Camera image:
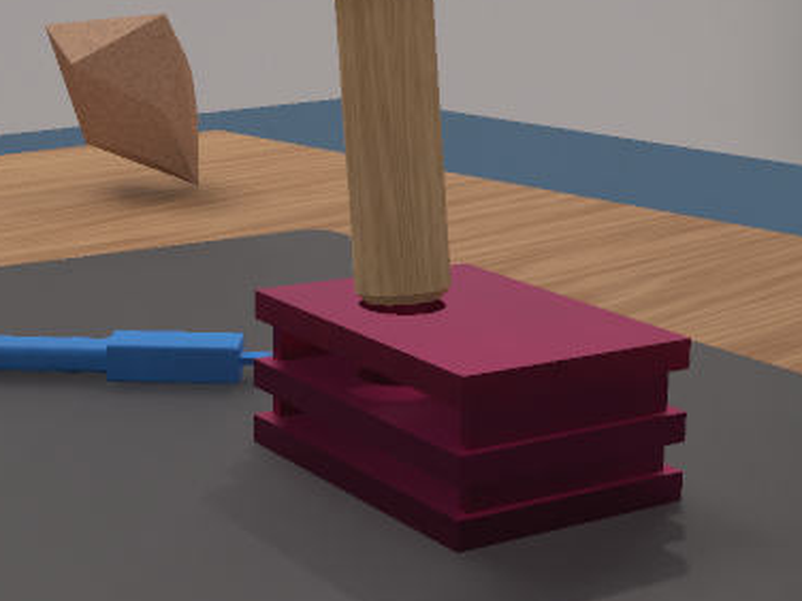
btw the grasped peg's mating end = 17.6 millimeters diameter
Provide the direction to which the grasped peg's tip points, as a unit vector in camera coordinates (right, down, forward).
[0.06, 0.99, 0.14]

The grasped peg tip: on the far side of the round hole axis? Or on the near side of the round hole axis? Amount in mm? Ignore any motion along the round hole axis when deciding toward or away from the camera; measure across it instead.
45.7 mm to the near side

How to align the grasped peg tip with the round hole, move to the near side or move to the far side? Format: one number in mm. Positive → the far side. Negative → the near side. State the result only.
45.7

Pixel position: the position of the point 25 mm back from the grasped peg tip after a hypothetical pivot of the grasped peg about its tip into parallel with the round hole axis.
(407, 164)

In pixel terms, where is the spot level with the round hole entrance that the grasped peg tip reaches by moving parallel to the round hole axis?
(402, 363)

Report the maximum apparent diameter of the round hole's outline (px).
88

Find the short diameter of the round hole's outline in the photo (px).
21

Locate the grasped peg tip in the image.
(403, 299)

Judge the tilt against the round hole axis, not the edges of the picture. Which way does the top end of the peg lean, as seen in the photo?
Left

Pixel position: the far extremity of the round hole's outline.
(402, 294)

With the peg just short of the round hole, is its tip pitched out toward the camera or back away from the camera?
Out toward the camera

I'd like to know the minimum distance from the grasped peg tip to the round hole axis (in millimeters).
45.7
